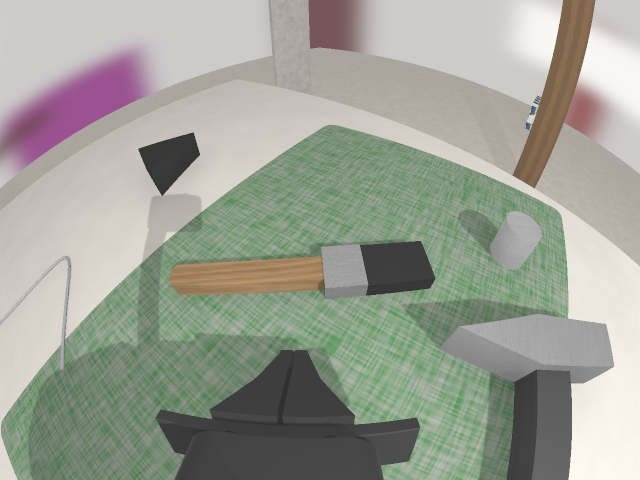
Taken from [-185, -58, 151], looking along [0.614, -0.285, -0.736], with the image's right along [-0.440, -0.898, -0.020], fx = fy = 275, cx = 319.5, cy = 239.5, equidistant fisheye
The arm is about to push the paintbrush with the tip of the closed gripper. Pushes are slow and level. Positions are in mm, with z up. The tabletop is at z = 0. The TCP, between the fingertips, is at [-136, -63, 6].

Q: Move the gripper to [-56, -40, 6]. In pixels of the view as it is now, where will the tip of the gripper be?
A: [219, 268]

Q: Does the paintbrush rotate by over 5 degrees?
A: Yes

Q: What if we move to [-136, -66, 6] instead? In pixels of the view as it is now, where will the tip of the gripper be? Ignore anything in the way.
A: [299, 357]

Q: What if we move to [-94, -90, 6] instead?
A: [307, 283]

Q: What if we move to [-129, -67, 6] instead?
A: [296, 346]

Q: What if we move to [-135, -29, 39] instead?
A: [214, 362]

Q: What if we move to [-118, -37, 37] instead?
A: [221, 325]

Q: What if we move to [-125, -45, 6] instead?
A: [257, 355]
